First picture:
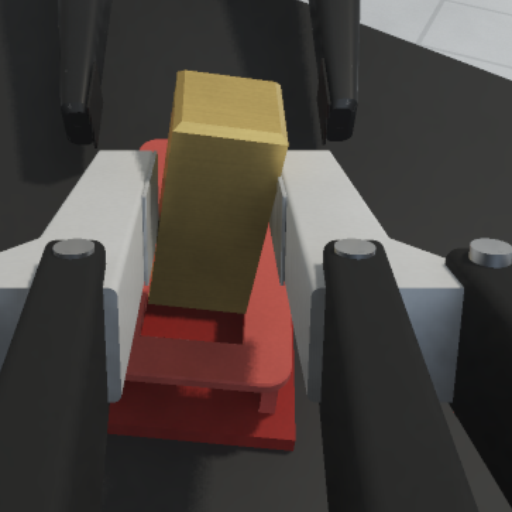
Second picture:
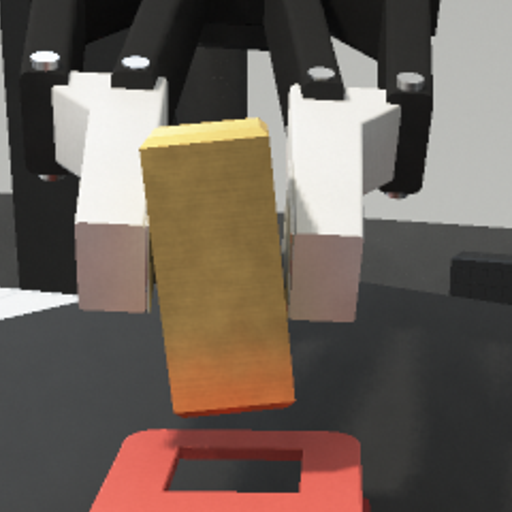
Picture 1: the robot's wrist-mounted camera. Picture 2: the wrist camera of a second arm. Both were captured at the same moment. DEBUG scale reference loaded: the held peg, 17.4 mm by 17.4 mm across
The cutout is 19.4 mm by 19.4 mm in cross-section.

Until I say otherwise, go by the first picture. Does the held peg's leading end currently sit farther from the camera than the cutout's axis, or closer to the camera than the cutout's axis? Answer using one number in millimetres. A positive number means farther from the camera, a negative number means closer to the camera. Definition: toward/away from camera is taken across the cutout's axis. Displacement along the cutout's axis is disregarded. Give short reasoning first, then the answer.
The first picture: tip at (197, 278), cutout at (195, 301)
The second picture: tip at (235, 398), cutout at (236, 468)
Let g be the gap along the axis, d the offset away from the first picture's camera, and s the offset to the right in the first picture
s ≈ 0.0 mm
In the first picture it looks 4.2 mm out along the axis: 0.69 g + 0.72 d = 4.2
In the second picture it looks 10.5 mm out along the axis: 0.94 g - 0.34 d + 0.01 s = 10.5
Solving: g = 9.9 mm, d = -3.6 mm
Answer: -3.6

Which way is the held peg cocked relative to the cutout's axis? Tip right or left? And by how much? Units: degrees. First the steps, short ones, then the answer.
Tip at (197, 278)
30 mm back along its center line: (222, 148)
If it were straight, that would be at (204, 146)
The difference has a component of 17.4 px right
At about 6.1 px/mm, that's 17.4 / 6.1 = 2.9 mm
Its top leans asin(2.9 / 30) = 6° that way, so its tip points left
Answer: Left, 6°

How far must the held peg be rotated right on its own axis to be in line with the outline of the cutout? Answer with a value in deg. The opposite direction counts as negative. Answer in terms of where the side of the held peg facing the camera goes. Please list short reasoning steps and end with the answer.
Across its tip, its midline runs from (157, 273) to (237, 282)
Matched to the cutout, that would run from (157, 271) to (237, 284)
So it's rolled about 4° right
Answer: -4

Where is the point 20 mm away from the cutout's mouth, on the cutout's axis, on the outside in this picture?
(200, 224)

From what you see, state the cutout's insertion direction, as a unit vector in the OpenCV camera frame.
[-0.05, 0.81, 0.58]

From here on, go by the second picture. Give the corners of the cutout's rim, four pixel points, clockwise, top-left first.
(179, 446), (303, 448), (299, 492), (163, 490)

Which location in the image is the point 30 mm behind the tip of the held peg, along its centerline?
(212, 195)

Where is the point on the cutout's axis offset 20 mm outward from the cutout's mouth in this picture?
(234, 338)

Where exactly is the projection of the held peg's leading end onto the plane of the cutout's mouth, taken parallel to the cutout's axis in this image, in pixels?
(236, 460)

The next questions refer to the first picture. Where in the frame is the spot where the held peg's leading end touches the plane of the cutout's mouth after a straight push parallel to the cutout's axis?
(195, 314)
